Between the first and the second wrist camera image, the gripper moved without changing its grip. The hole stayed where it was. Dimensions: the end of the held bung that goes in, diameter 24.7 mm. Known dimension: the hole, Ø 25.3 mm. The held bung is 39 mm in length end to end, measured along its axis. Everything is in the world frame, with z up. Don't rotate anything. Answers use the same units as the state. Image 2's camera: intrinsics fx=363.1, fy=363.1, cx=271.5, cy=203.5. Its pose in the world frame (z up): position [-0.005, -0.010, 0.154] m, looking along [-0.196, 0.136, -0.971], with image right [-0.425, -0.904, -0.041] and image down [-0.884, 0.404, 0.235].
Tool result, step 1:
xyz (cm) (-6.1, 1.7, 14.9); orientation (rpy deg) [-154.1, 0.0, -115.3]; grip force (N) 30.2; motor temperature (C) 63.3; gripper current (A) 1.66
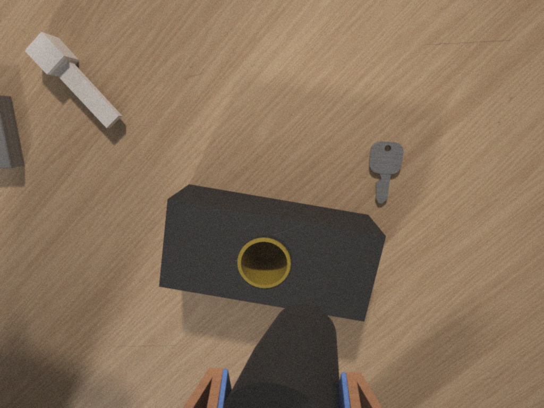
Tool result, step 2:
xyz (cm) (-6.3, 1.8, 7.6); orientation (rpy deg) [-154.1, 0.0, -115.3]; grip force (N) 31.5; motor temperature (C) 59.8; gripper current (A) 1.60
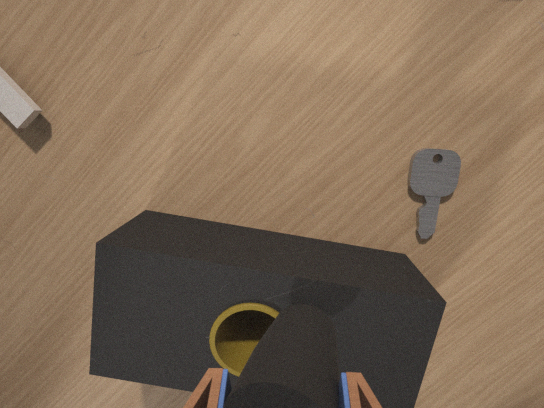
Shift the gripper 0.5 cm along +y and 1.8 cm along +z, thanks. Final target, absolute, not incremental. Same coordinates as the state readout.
(-6.3, 2.3, 9.4)
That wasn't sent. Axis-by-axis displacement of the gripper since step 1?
(-0.2, 0.1, -7.3)
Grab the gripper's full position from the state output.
(-6.3, 1.8, 7.6)
